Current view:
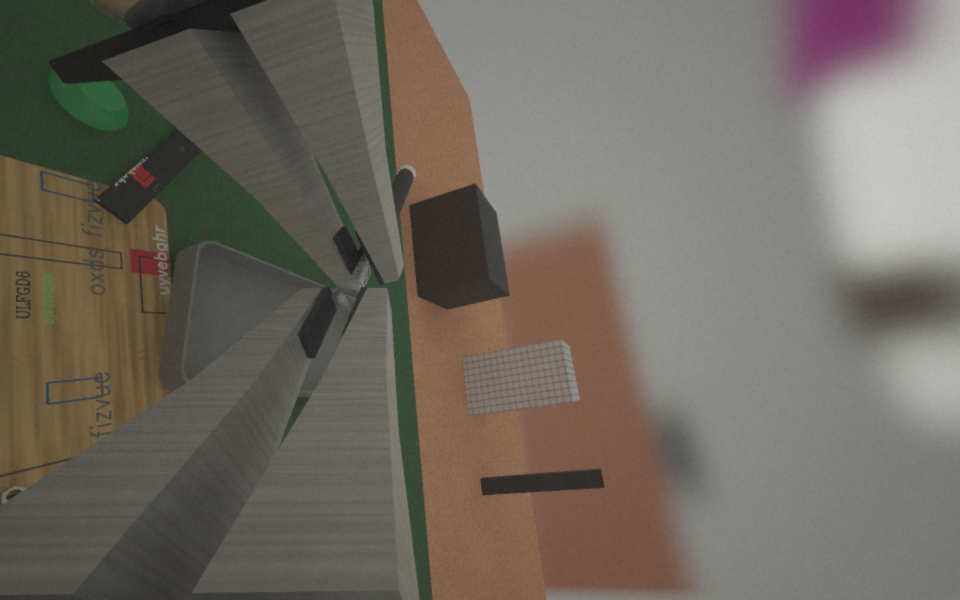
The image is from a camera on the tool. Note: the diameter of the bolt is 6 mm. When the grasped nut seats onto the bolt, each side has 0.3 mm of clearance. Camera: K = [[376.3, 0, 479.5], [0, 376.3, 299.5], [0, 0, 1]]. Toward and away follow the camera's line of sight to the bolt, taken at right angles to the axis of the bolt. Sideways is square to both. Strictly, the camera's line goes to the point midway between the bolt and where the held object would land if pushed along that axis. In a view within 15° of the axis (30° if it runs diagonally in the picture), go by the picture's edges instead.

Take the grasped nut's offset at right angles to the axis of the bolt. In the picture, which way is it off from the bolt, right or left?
left
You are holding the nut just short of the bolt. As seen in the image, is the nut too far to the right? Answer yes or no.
No
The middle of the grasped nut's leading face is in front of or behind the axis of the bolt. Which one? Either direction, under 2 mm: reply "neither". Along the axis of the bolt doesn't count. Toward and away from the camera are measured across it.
neither
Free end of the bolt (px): (356, 286)
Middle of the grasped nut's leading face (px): (351, 291)
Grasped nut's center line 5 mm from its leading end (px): (347, 299)
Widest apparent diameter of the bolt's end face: 17 px
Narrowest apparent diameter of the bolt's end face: 12 px
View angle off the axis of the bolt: 38°
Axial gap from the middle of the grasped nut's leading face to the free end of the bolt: 5.4 mm
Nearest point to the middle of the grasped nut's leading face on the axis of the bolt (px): (352, 295)
